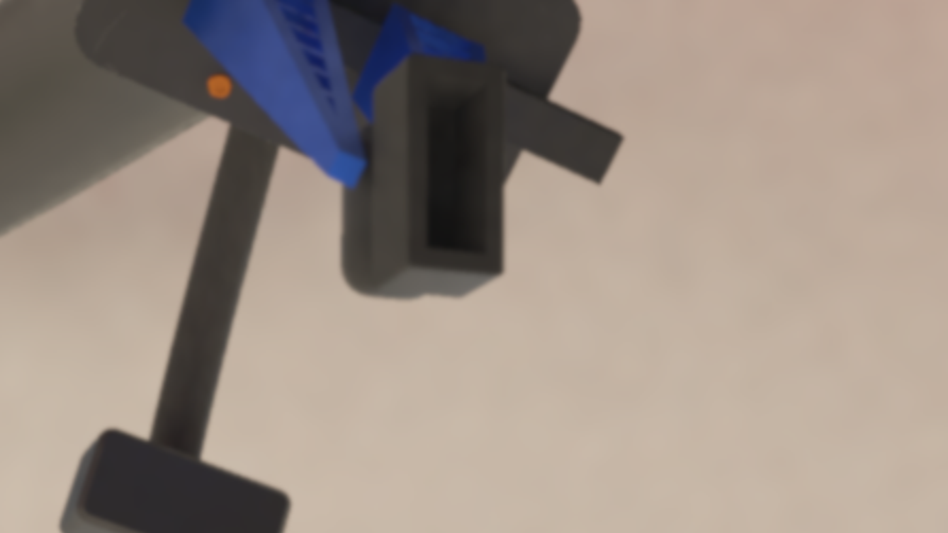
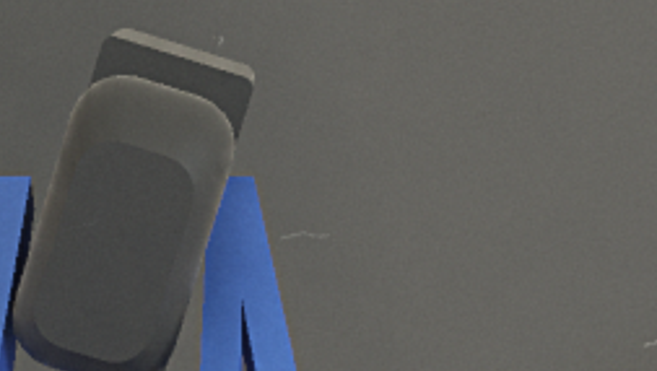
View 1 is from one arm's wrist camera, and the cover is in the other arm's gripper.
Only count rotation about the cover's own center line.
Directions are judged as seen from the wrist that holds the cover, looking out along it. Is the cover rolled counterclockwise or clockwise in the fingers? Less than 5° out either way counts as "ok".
clockwise

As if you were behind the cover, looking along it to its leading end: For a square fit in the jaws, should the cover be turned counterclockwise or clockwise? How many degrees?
17° counterclockwise

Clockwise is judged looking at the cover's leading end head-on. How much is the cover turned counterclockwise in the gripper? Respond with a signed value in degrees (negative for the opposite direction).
17

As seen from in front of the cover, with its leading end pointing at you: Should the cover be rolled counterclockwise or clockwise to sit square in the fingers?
clockwise
